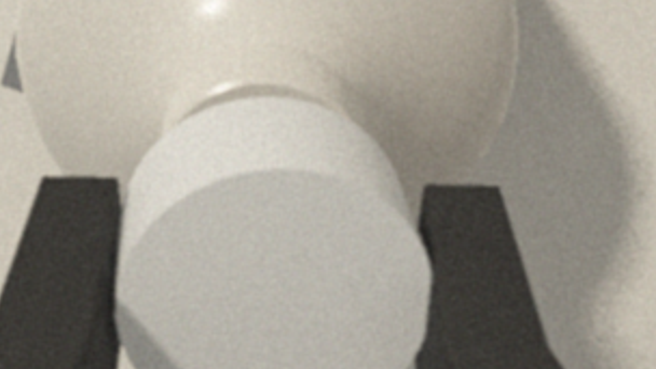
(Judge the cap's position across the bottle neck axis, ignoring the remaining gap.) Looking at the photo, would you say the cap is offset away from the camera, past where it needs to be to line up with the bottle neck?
No
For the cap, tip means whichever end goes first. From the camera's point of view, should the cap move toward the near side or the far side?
Toward the far side.
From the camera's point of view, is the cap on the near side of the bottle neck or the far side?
The near side.
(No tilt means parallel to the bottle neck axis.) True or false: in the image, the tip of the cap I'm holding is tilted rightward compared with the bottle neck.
False
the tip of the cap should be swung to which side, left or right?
right
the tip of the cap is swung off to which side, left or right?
left
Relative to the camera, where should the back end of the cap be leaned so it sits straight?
Away from the camera
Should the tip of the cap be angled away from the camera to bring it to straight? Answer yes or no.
no
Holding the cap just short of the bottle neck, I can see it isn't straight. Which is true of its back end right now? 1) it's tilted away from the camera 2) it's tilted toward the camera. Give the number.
2
